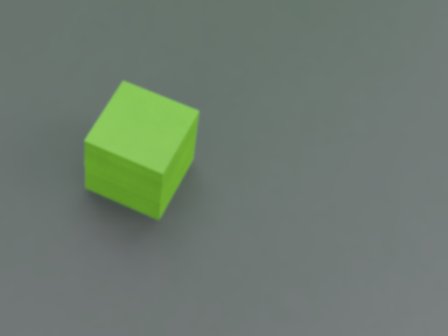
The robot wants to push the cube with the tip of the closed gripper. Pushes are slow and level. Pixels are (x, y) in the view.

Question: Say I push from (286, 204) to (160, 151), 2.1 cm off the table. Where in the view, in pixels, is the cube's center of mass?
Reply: (141, 150)

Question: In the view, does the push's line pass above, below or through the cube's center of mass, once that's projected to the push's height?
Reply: Through it

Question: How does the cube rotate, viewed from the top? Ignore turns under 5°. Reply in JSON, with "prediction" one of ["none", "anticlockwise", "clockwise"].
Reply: {"prediction": "none"}
